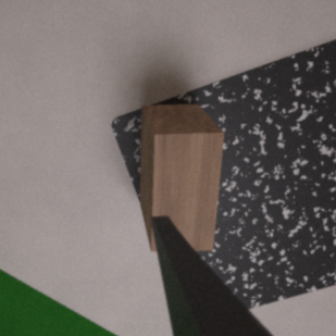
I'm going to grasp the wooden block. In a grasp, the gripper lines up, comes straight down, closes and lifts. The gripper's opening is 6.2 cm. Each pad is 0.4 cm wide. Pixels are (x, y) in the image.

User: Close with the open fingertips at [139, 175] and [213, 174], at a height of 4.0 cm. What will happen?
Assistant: It's held firmly, and lifts cleanly.
